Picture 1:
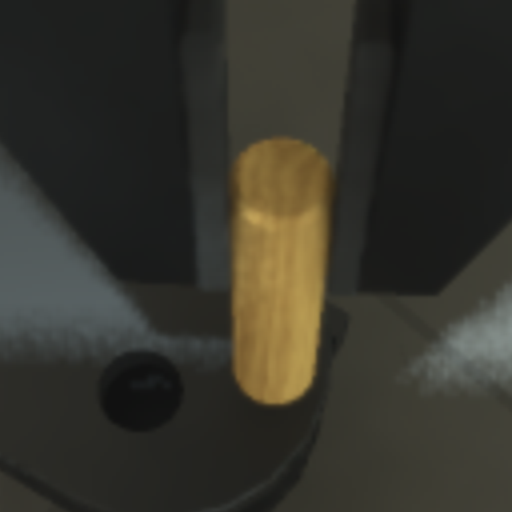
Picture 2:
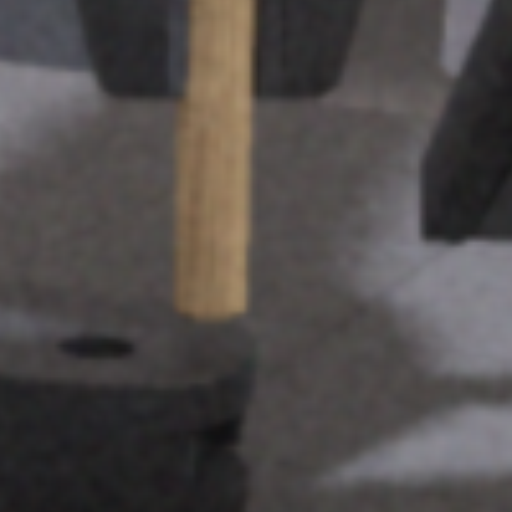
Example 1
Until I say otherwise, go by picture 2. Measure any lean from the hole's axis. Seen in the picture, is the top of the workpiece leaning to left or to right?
left
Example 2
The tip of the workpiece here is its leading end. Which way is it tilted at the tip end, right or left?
right
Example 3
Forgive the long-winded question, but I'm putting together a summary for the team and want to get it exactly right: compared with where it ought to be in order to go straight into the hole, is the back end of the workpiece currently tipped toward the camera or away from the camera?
Away
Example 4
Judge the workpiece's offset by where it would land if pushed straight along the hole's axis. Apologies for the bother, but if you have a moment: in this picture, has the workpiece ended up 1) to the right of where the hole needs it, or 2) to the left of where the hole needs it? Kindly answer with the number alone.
1
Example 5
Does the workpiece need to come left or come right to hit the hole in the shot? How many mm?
Left, 12.1 mm
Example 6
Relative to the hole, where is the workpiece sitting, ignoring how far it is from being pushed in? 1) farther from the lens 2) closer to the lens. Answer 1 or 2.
1
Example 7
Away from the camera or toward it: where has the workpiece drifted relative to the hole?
Away from it
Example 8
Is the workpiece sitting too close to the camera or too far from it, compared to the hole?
Too far
